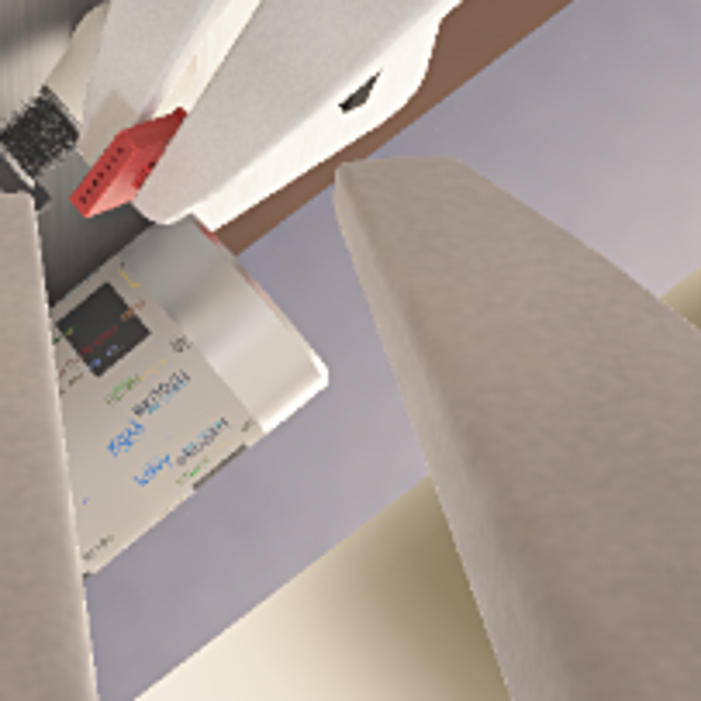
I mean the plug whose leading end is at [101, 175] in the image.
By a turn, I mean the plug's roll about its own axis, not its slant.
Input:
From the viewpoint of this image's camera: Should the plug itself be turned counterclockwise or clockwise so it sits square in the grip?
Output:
counterclockwise

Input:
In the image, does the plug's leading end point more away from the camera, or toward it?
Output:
toward
